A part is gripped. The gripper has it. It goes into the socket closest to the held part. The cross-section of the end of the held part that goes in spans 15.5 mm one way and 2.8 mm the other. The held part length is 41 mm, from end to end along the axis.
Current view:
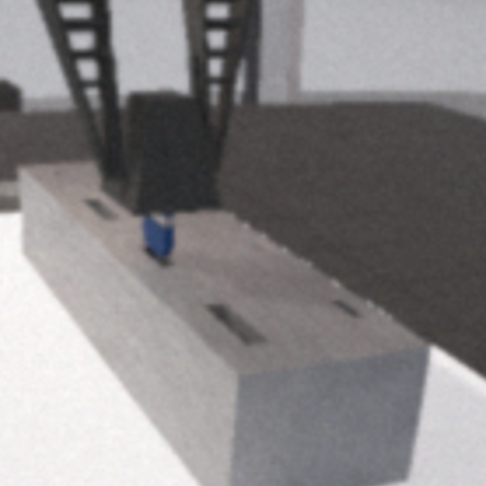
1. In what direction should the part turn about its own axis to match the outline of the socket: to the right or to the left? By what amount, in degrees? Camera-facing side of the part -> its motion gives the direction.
Unclear from this view: somewhere between 14.0 degrees left and 14.0 degrees right. A closer look or another angle would help.

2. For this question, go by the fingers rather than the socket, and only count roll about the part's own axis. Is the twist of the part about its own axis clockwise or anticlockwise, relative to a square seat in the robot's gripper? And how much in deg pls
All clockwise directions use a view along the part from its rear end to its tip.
Can't tell exactly from this view: somewhere between 16.0 degrees clockwise and 12.0 degrees anticlockwise. I'd look again from closer, or from another side.

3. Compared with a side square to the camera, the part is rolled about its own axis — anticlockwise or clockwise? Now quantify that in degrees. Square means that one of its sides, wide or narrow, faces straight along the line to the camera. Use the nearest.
Unclear from this view: somewhere between 4.0 degrees anticlockwise and 32.0 degrees anticlockwise. A closer look or another angle would help.

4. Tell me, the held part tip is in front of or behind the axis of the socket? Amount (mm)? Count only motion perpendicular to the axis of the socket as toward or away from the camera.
Hard to tell from this view: probably between 2.0 mm in front and 11.0 mm behind. I'd look again from closer, or from another side.
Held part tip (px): [157, 250]
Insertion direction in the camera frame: [-0.01, 0.93, 0.36]
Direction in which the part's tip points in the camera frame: [-0.01, 0.93, 0.36]
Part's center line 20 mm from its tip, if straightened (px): [159, 174]
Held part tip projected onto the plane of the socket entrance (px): [157, 256]
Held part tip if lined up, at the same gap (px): [157, 250]
